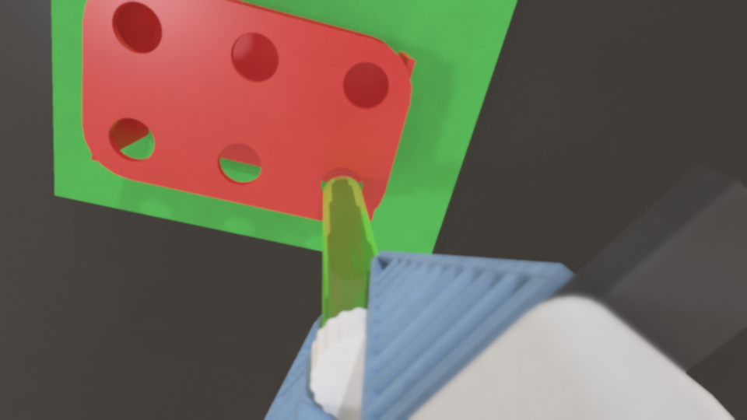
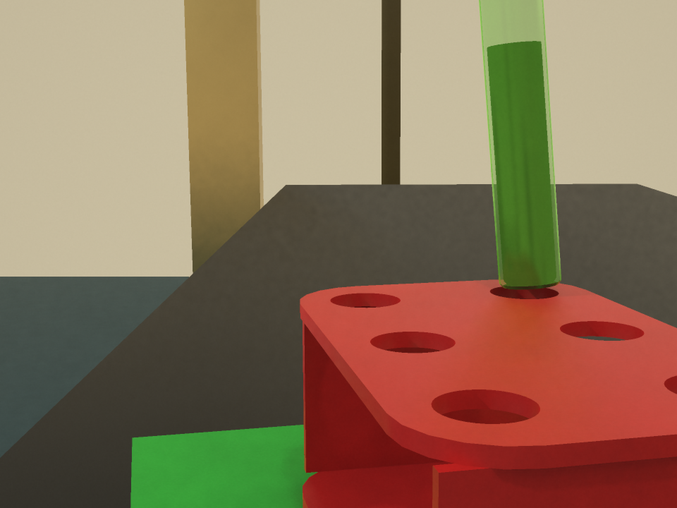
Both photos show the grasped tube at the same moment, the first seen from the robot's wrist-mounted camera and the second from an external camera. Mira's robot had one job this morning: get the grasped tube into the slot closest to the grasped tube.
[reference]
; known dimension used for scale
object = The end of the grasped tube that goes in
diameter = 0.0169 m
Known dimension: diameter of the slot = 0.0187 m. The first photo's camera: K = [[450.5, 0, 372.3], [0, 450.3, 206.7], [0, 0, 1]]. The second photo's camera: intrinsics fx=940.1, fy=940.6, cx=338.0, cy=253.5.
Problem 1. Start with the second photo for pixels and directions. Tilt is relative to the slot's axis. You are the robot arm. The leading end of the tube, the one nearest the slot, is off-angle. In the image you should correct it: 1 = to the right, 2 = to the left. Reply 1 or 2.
2
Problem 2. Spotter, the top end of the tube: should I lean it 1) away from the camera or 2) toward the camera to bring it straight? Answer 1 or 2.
2
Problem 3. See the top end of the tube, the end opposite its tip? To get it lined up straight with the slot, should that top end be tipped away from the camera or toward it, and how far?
Toward the camera, 2 degrees.
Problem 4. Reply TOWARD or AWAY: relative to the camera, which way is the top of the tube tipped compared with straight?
AWAY
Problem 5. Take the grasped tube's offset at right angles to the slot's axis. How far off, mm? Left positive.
-2 mm
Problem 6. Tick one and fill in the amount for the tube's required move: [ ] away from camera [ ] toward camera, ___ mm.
Toward camera, 2 mm
